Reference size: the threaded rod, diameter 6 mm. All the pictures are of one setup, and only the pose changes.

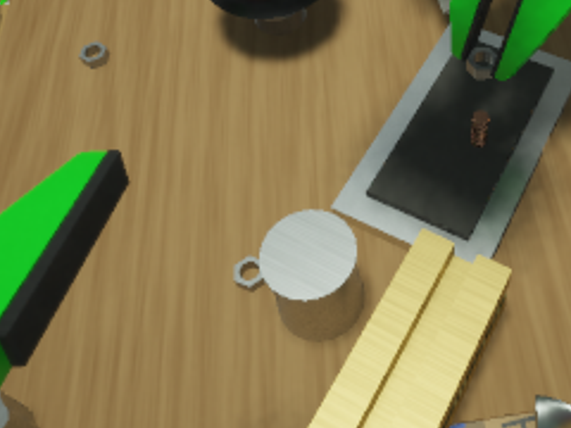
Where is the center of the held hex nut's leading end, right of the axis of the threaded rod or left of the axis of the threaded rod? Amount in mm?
Left, 1 mm

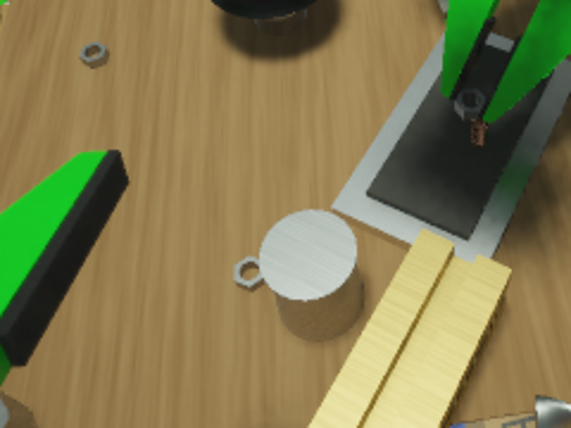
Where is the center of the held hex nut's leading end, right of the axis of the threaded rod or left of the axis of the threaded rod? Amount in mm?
Left, 4 mm

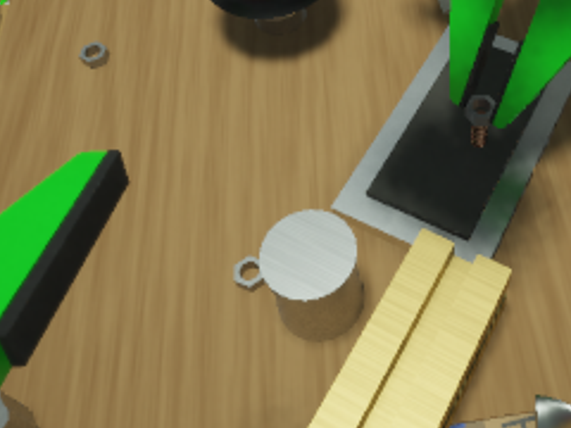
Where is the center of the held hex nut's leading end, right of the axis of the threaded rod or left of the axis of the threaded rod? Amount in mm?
0 mm

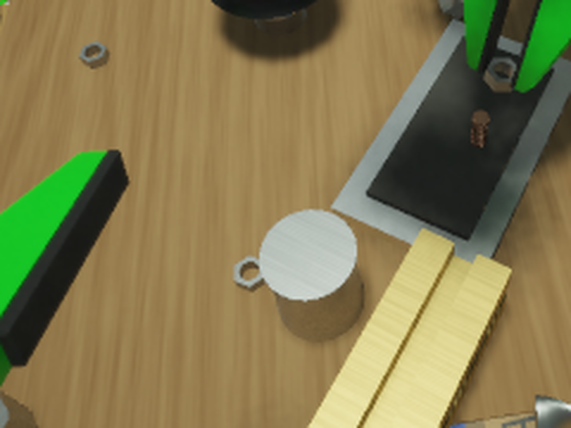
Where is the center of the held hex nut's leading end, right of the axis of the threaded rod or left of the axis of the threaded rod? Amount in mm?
Right, 5 mm

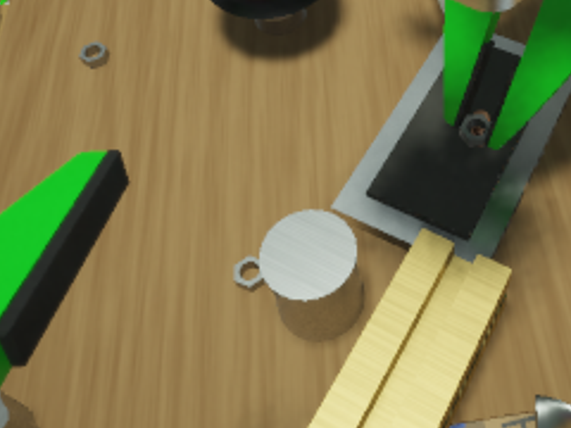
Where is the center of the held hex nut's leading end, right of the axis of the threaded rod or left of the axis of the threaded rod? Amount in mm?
Left, 1 mm
